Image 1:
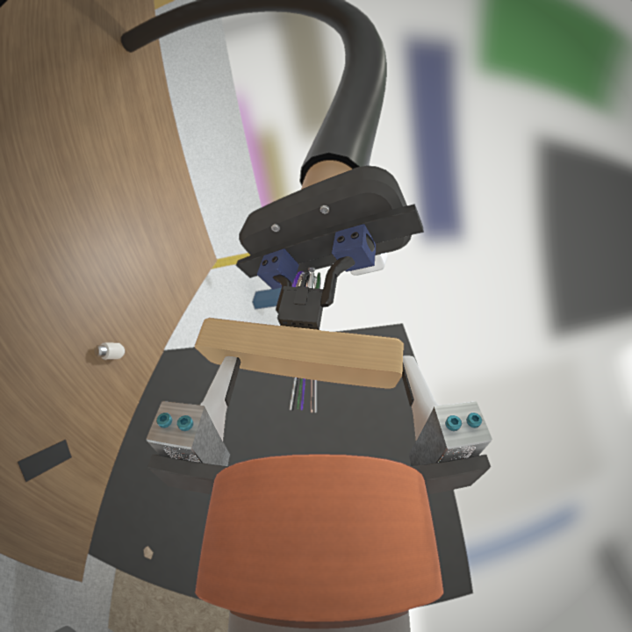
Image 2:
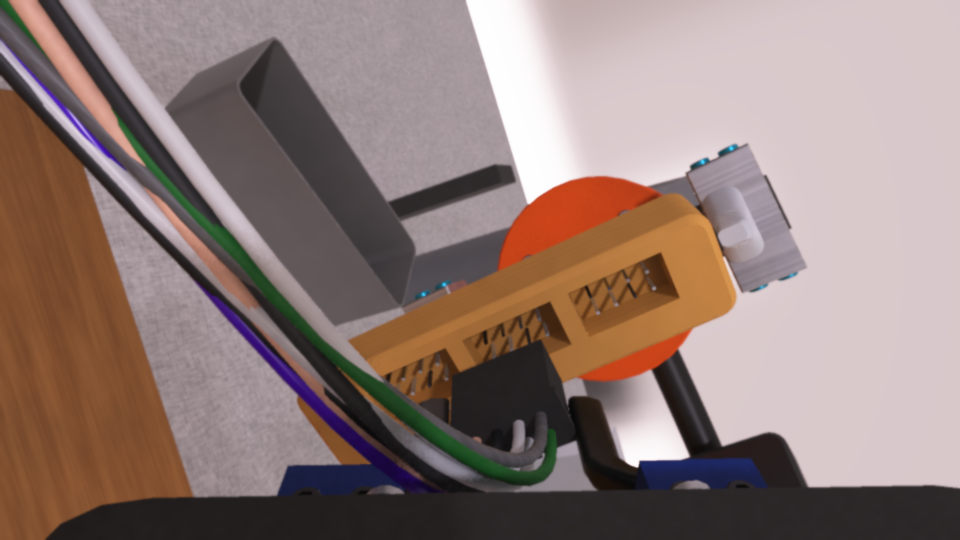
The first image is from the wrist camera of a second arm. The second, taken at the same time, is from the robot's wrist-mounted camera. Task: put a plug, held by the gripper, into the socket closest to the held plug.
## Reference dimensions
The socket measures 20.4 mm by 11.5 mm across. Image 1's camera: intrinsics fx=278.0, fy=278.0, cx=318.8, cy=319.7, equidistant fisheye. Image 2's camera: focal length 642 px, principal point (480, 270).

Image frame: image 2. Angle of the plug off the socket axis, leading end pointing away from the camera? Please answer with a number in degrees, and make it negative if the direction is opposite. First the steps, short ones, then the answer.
If it were straight, the plug would be seen about 33° from end-on
It's seen about 34° from end-on
Its back end leans 34 - 33 = 1° farther from the camera, so its leading end points closer to the camera
Final answer: -1
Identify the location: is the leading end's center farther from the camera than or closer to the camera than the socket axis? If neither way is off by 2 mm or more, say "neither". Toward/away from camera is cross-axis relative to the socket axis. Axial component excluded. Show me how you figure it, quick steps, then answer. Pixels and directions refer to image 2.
Image 2: leading end at (507, 376), socket at (517, 342)
Image 1: leading end at (298, 326), socket at (305, 340)
Let g be the gap along the axis, d the offset away from image 2's camera, and s the offset to the right in image 2
s ≈ -3.0 mm
In image 2 it looks 6.7 mm out along the axis: 0.5 g + 0.86 d + 0.02 s = 6.7
In image 1 it looks 6.5 mm out along the axis: 0.91 g + 0.35 d + 0.21 s = 6.5
Solving: g = 6.2 mm, d = 4.3 mm
Final answer: Farther
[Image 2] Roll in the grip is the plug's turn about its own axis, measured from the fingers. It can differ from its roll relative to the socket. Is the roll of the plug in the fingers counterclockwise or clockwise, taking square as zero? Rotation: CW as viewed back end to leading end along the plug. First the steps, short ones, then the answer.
Across its leading end, its midline runs from (463, 394) to (551, 358)
Square in the fingers, that would run from (459, 377) to (554, 376)
So it's rolled about 25° counterclockwise
Final answer: Counterclockwise
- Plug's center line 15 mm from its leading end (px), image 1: (303, 300)
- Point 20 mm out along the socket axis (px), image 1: (312, 306)
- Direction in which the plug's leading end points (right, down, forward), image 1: [-0.15, 0.87, -0.47]
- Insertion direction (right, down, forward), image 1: [-0.16, 0.86, -0.48]
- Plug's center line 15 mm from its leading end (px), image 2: (511, 422)
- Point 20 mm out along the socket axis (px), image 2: (525, 397)
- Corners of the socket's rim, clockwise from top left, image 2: (461, 340), (550, 301), (571, 344), (485, 381)
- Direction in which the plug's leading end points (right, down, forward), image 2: [-0.01, -0.41, 0.91]
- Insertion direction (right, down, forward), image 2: [-0.02, -0.40, 0.92]
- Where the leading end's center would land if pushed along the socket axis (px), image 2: (505, 361)
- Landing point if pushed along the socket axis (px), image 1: (295, 337)
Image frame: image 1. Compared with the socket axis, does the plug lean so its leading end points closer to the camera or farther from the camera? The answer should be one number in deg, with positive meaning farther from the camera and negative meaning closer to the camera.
0
